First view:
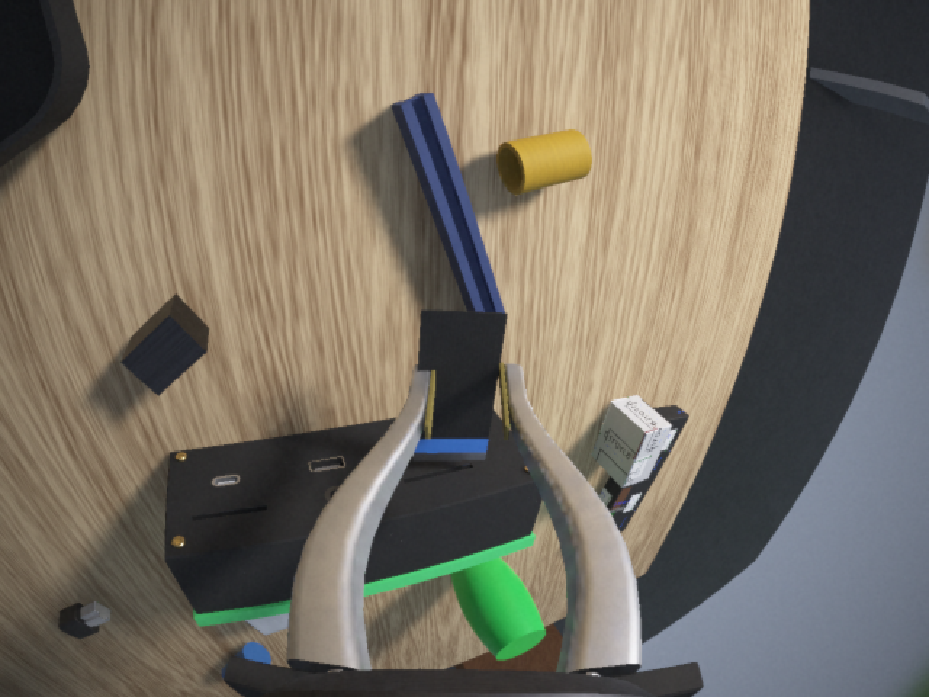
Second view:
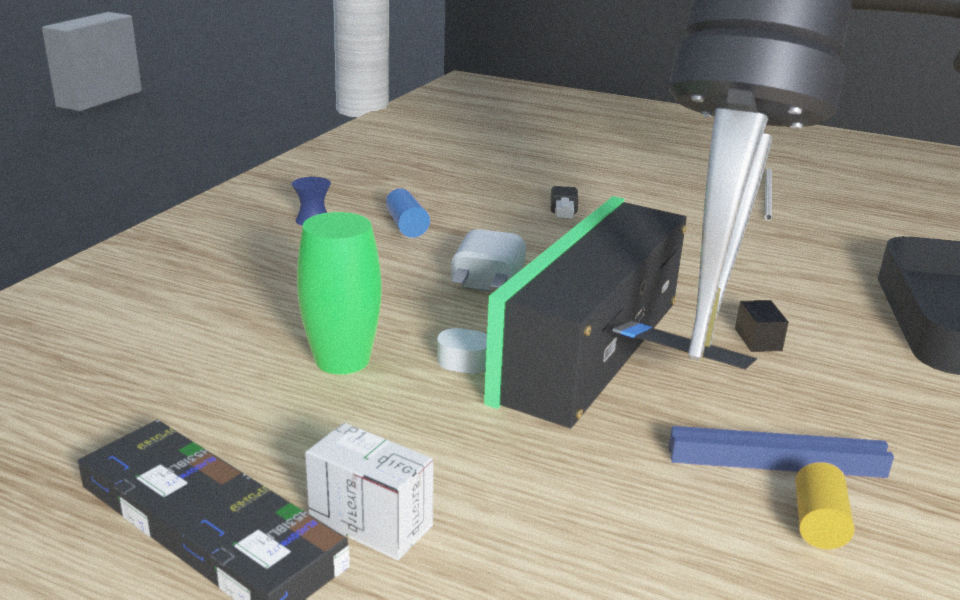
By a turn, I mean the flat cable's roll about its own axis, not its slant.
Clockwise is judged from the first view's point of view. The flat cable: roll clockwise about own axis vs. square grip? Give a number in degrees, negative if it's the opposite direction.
-8
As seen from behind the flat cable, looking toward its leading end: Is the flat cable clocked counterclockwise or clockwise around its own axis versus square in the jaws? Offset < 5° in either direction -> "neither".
Counterclockwise
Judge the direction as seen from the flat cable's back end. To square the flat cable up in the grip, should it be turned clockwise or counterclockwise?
Clockwise
